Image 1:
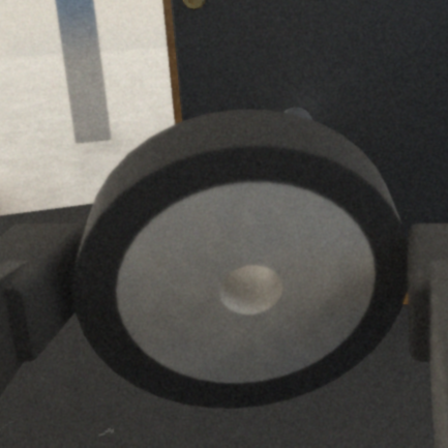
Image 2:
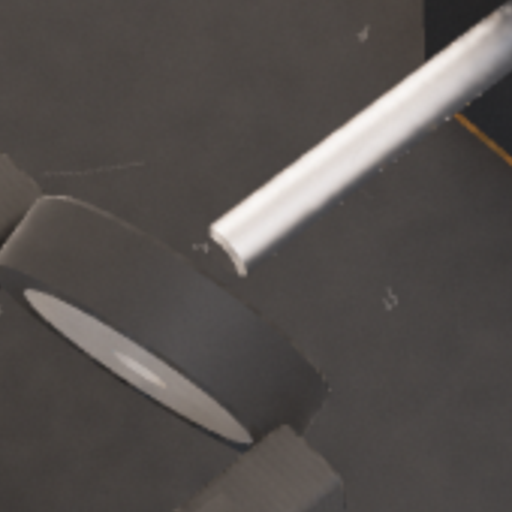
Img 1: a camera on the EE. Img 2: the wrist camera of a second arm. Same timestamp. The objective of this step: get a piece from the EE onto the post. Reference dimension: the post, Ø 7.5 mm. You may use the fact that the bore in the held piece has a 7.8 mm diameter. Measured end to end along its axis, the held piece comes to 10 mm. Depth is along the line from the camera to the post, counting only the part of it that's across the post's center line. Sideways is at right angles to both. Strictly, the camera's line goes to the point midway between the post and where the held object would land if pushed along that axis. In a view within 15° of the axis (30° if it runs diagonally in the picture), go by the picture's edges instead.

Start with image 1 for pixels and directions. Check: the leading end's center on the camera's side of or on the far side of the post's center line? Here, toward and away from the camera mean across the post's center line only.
camera's side
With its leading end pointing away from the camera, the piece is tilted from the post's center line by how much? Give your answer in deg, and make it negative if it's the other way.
-4
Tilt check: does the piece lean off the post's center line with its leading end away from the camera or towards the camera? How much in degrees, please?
towards, 4°
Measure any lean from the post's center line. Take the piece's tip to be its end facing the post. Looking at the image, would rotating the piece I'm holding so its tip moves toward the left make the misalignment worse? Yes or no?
Yes
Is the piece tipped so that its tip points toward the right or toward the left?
Its tip points toward the left.
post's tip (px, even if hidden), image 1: [241, 227]
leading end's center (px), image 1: [248, 241]
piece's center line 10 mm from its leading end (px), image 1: [251, 288]
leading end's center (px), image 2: [188, 298]
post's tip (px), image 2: [221, 255]
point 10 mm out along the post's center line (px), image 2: [158, 304]
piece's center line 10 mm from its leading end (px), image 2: [141, 365]
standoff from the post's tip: 7 mm
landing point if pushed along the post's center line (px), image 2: [233, 263]
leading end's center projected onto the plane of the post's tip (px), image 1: [258, 220]
